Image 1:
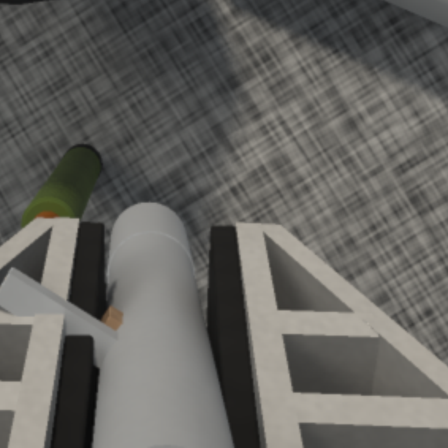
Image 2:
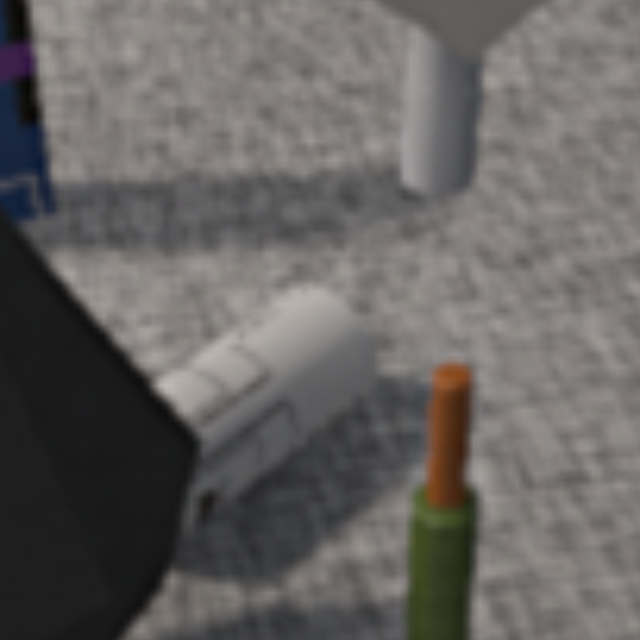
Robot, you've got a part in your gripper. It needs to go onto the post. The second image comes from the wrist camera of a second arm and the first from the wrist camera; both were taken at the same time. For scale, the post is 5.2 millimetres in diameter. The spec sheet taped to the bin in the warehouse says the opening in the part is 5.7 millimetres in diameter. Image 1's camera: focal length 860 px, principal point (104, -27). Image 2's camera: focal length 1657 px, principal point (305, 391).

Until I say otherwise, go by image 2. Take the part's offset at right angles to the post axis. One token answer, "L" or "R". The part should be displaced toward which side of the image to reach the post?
R
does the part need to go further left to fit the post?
no
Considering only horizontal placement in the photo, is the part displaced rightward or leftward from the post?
It's displaced leftward.
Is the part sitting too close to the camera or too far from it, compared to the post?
Too far
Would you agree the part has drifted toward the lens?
No
